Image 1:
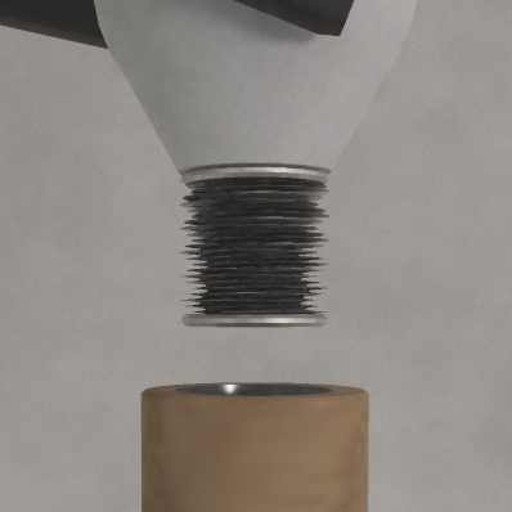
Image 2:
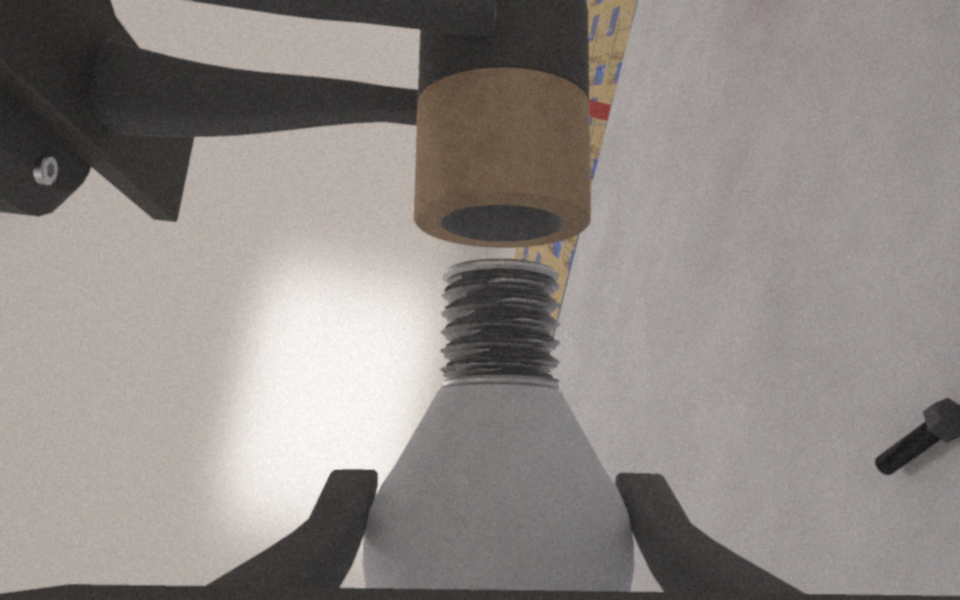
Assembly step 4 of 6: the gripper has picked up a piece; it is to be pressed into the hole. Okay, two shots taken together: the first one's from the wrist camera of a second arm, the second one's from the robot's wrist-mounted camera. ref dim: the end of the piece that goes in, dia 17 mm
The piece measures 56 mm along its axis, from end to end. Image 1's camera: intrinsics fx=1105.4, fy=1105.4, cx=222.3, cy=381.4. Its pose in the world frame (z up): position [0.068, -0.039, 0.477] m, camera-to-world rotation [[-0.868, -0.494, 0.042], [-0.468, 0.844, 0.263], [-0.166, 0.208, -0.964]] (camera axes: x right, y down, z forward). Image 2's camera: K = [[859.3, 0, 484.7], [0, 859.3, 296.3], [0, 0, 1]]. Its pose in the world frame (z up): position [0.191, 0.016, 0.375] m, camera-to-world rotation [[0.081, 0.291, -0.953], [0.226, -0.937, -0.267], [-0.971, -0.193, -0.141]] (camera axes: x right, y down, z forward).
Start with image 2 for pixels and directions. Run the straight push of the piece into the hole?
Yes. It's lined up and straight, so guide it straight in.
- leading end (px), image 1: [254, 326]
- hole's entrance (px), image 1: [254, 389]
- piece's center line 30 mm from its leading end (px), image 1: [254, 53]
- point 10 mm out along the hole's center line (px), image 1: [254, 300]
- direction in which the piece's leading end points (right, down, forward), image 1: [0.00, 1.00, 0.07]
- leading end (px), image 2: [500, 272]
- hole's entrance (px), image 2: [501, 224]
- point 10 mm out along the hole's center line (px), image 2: [501, 292]
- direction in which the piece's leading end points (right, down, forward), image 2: [0.01, -0.98, 0.22]
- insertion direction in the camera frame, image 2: [0.01, -0.98, 0.22]
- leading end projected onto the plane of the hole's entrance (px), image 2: [501, 224]
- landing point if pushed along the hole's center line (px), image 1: [254, 389]
